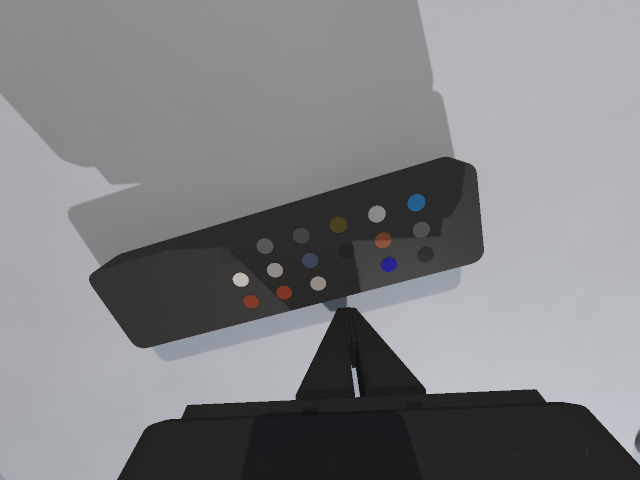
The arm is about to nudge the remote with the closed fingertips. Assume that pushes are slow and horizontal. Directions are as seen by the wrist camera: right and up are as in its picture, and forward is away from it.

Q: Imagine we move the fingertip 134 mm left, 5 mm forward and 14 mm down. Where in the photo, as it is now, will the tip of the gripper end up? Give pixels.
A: (95, 344)

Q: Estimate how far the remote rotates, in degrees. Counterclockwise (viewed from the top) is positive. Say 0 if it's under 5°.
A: 0

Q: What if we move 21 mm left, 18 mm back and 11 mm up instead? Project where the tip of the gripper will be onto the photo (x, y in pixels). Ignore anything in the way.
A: (304, 305)

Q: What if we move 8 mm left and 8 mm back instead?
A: (332, 324)
